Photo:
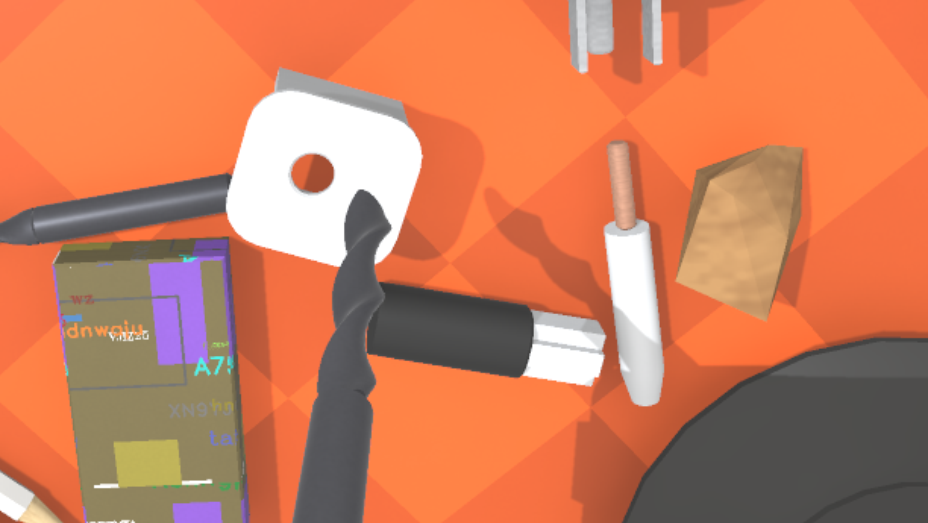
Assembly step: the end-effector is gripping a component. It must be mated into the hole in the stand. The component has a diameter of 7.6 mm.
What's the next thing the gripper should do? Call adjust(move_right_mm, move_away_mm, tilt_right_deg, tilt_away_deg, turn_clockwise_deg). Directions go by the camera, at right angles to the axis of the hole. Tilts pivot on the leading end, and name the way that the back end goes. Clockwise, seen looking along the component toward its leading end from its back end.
adjust(-9.4, 0.1, 7, -9, 0)
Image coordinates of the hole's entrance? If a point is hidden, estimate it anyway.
(312, 175)
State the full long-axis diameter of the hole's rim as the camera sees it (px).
44 px
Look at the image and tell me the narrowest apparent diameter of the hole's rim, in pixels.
41 px
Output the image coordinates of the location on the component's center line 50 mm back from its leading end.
(342, 411)
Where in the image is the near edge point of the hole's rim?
(311, 154)
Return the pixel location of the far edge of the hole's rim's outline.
(314, 195)
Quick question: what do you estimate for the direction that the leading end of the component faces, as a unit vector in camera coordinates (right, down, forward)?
[0.12, -0.45, 0.89]
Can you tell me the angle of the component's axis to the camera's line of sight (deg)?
30°
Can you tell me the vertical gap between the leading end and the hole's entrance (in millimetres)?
18.8 mm
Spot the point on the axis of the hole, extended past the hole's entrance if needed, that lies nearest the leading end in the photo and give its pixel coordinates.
(313, 212)
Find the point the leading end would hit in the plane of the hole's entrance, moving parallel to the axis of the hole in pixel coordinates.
(365, 171)
